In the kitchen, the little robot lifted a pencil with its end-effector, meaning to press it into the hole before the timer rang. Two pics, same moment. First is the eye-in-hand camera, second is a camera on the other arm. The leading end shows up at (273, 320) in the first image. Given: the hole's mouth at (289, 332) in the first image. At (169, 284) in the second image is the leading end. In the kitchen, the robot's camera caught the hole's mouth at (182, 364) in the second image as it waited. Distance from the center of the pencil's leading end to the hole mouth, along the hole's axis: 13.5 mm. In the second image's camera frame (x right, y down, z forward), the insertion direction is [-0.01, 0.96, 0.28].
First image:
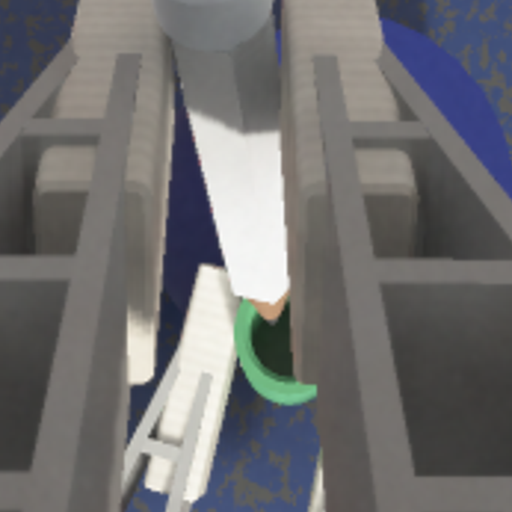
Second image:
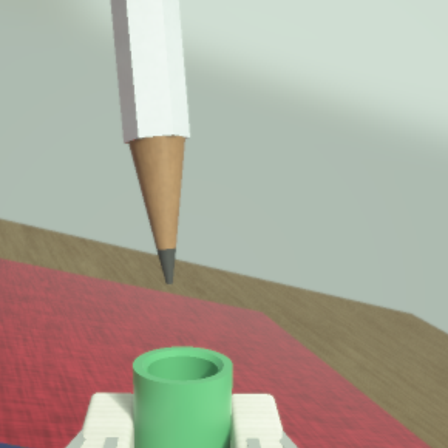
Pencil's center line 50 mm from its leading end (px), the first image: (244, 167)
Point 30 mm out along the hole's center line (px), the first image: (289, 305)
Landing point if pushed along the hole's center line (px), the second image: (169, 365)
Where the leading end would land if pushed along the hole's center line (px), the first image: (274, 332)
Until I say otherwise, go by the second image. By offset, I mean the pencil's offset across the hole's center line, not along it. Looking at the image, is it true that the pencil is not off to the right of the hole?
Yes
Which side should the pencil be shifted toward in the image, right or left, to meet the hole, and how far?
Right, 2.2 mm
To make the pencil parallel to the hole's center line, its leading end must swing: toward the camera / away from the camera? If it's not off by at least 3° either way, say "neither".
Away
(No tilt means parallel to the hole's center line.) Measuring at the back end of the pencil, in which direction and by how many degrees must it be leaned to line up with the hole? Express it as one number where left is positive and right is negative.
-5°
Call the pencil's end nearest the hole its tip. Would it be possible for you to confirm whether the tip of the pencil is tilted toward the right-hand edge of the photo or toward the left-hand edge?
It is tilted toward the right-hand edge.
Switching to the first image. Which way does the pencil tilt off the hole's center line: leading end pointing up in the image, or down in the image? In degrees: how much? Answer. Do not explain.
Down, 11°
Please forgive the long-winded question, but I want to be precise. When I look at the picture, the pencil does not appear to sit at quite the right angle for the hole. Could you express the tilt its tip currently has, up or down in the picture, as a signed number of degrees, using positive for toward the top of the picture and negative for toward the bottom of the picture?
-11°
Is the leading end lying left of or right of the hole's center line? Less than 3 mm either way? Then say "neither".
neither
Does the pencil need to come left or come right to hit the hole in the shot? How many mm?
Right, 2.2 mm
